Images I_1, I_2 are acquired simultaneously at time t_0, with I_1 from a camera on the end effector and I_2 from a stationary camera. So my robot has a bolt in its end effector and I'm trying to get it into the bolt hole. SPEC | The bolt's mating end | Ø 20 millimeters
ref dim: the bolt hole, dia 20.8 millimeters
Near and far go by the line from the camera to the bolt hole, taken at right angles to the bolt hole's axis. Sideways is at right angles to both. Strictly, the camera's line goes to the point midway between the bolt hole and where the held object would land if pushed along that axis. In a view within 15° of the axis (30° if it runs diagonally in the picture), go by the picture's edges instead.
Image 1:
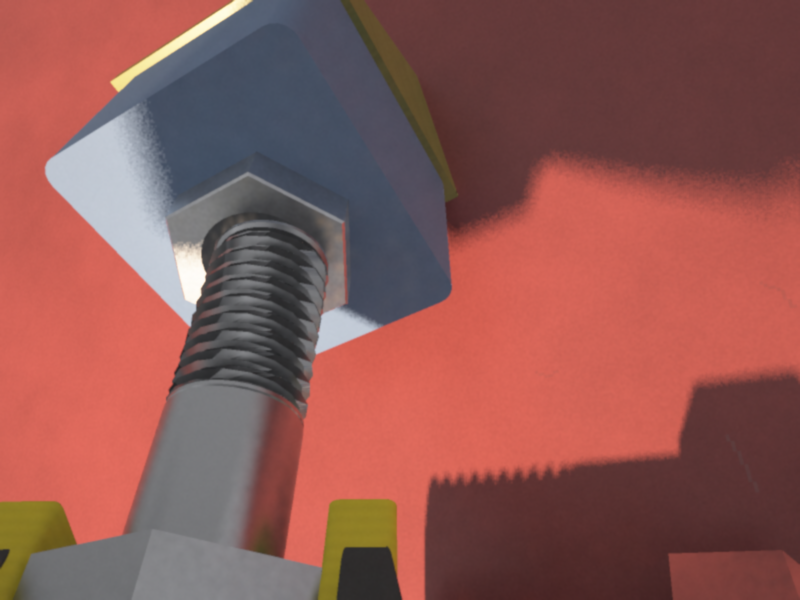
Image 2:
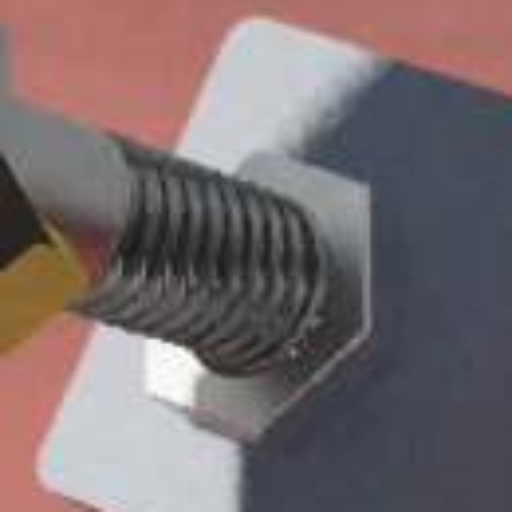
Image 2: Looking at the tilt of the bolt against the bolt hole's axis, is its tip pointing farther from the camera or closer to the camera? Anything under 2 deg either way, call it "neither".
Closer
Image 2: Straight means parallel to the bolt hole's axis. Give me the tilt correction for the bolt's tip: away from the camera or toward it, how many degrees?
Away from the camera, 5°
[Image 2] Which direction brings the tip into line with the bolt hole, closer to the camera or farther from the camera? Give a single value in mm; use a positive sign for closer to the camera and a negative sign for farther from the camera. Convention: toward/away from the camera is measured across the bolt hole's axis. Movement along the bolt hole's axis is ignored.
-4
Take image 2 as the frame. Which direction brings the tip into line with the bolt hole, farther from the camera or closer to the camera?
Farther
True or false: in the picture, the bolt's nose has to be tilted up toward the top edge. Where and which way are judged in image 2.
False
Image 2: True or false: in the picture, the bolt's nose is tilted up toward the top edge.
True
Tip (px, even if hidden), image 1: (273, 259)
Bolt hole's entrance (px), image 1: (260, 263)
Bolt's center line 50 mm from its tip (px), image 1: (203, 555)
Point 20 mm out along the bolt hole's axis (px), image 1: (235, 337)
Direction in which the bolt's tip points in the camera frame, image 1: [0.04, -0.76, 0.65]
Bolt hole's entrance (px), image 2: (254, 290)
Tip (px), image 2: (270, 284)
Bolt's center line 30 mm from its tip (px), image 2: (75, 216)
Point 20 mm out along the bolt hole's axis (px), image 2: (152, 222)
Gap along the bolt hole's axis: 2 mm
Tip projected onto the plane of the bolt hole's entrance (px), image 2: (282, 292)
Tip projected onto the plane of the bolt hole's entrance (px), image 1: (275, 251)
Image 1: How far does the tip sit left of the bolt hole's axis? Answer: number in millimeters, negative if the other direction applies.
-2
